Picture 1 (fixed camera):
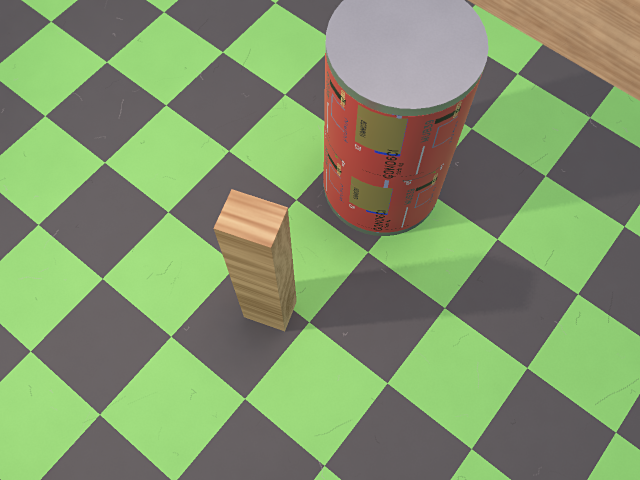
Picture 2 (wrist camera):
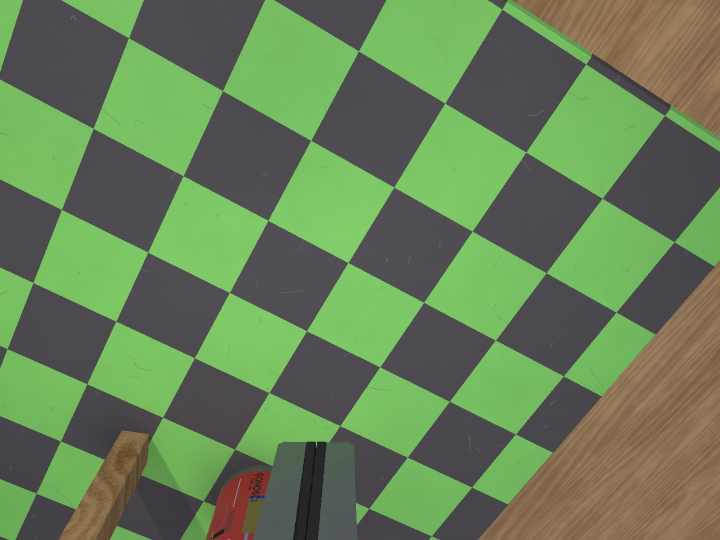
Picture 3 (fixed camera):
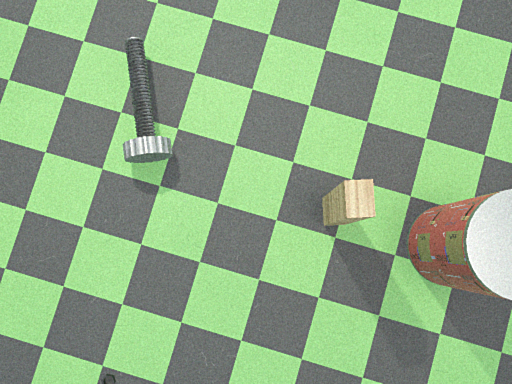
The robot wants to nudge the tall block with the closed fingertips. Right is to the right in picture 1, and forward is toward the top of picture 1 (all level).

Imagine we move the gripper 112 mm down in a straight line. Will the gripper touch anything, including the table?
No.
